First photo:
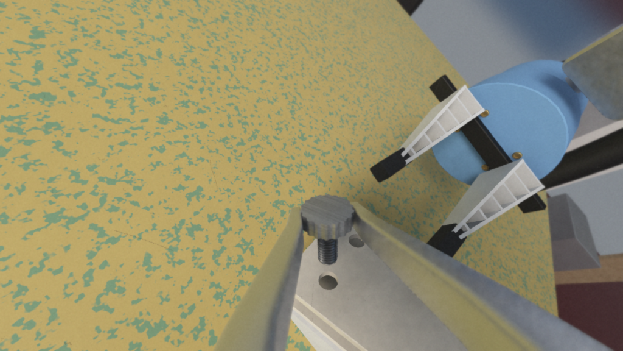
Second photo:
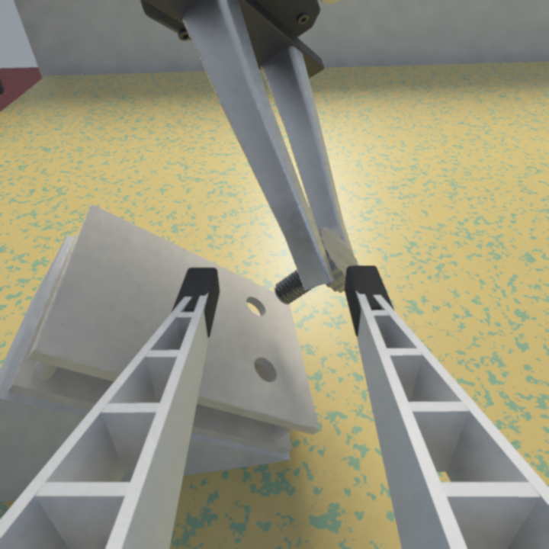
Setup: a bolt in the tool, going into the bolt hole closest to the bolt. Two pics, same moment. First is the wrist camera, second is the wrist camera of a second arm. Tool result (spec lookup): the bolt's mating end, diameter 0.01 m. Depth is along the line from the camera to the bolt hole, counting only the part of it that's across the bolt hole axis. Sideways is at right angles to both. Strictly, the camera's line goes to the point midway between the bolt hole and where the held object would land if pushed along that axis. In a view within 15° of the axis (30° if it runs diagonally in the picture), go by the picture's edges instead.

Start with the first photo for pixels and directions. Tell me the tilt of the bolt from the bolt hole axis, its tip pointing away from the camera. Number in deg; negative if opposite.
-9

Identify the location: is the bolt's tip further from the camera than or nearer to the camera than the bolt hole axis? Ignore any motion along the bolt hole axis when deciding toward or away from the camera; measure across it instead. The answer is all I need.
further

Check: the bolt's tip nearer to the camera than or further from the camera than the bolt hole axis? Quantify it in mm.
4 mm further

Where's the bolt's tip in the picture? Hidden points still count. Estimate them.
(327, 258)

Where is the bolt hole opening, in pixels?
(328, 280)

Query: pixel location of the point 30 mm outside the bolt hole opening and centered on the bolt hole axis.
(329, 243)

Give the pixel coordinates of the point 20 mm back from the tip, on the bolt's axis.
(327, 226)

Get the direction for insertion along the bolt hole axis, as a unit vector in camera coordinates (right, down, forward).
[0.02, 0.82, 0.57]

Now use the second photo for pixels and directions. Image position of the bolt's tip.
(282, 294)

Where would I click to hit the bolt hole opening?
(256, 306)

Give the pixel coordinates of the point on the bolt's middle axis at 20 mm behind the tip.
(320, 268)

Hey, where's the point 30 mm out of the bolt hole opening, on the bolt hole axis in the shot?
(303, 258)

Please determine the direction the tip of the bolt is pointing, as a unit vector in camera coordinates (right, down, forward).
[-0.71, 0.51, 0.48]

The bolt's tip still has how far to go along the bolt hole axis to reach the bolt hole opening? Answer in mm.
13 mm

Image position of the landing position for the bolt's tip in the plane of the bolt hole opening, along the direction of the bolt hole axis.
(262, 313)

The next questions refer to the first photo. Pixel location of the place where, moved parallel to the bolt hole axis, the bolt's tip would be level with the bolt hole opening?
(327, 273)

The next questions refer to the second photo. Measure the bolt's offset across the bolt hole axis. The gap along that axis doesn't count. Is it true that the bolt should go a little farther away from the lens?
Yes
